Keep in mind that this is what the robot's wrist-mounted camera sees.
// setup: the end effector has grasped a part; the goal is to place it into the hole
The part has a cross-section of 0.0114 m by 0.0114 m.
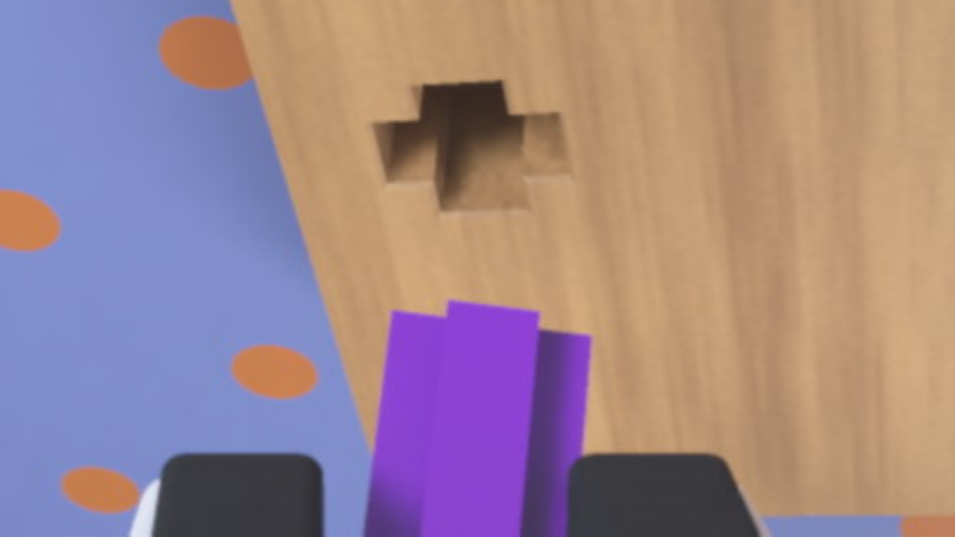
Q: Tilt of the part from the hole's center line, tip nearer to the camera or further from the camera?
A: Nearer
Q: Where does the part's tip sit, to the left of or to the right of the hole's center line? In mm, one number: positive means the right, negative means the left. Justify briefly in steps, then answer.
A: Tip at (489,336), hole at (470,152)
Gap along the axis ≈ 16.2 mm
Pushed straight in, it lands at (503,133)
Its miss has a component of 31.8 px to the right
Scale that way ≈ 15.57 px/mm
Offset = 31.8 / 15.57 = 2.0 mm
Answer: +2.0
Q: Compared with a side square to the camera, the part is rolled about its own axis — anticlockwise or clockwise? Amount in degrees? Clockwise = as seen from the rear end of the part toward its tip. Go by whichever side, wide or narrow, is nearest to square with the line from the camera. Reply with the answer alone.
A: Clockwise, 1°
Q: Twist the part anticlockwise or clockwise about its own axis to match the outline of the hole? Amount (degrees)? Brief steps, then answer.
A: Across its tip, its midline runs from (392,323) to (588,348)
Matched to the hole, that would run from (394,330) to (587,342)
So it's rolled about 12° clockwise
Answer: Anticlockwise, 12°
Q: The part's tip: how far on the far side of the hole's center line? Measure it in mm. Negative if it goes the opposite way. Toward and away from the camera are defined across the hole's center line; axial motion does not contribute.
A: -2.1
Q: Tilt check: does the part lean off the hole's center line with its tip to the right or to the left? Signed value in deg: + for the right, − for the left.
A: +2
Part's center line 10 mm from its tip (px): (471,509)
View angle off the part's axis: 73°
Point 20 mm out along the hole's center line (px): (448,408)
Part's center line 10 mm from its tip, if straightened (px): (479,484)
